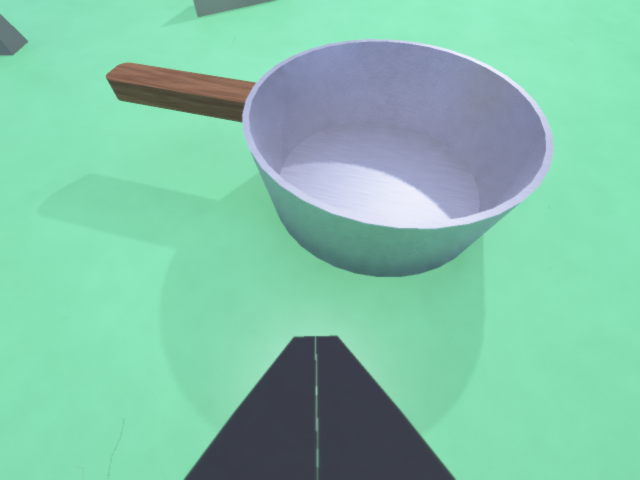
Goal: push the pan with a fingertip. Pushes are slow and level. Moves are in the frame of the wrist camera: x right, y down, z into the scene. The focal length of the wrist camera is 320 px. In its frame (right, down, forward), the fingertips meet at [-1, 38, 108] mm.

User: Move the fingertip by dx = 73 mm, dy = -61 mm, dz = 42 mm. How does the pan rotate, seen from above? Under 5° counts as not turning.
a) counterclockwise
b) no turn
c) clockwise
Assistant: a

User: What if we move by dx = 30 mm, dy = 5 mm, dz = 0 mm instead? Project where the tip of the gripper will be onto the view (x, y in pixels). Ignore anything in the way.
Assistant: [404, 365]

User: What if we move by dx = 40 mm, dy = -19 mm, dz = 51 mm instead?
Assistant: [398, 277]

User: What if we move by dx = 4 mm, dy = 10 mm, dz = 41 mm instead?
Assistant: [325, 341]

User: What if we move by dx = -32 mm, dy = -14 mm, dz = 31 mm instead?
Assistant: [241, 295]
